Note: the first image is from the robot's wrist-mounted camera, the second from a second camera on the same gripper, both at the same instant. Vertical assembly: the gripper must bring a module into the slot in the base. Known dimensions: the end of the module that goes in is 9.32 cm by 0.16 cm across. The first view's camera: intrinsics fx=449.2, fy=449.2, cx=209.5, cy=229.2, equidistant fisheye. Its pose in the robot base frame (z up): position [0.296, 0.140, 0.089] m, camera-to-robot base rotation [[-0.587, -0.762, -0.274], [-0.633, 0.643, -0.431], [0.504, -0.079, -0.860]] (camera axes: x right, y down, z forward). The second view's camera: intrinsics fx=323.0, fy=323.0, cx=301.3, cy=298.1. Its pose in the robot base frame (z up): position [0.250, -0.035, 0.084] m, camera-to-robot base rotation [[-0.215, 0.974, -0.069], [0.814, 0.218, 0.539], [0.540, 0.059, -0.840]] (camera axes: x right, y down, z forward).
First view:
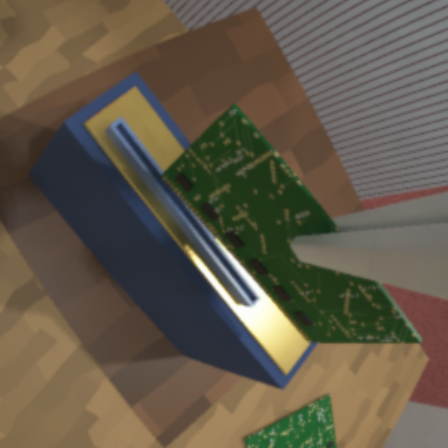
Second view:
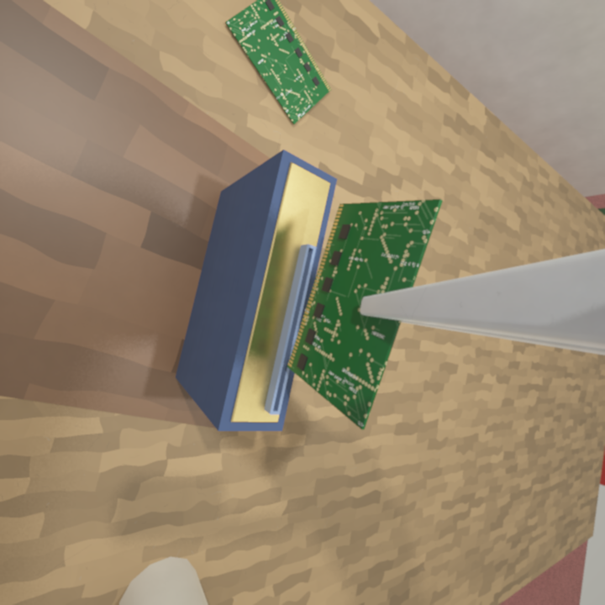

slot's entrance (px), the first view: [190, 217]
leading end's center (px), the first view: [239, 262]
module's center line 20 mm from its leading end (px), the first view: [264, 255]
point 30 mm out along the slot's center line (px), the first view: [230, 208]
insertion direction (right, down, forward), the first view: [-0.50, 0.08, 0.86]
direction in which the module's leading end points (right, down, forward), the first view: [-0.40, 0.20, 0.90]
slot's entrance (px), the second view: [293, 328]
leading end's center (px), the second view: [313, 286]
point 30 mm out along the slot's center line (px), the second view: [325, 336]
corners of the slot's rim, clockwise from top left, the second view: [309, 249], [313, 250], [278, 409], [273, 409]
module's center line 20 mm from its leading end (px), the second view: [335, 294]
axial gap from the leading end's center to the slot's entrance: 10.5 mm
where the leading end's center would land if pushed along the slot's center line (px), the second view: [303, 286]
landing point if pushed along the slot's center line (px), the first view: [225, 263]
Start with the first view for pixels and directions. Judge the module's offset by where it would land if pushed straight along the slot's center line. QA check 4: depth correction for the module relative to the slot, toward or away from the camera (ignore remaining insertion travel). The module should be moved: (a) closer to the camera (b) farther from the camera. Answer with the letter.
a
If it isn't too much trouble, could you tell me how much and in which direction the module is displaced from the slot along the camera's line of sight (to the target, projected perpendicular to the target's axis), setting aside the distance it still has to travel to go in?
14.0 mm away from the camera
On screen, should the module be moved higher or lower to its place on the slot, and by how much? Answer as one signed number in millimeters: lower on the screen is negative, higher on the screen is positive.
+20.3 mm
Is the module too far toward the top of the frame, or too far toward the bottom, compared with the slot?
Too far toward the bottom
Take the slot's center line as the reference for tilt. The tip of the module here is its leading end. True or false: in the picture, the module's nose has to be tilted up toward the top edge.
True
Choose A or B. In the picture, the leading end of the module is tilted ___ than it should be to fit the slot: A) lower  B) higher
A
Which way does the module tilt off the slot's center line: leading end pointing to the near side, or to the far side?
far side
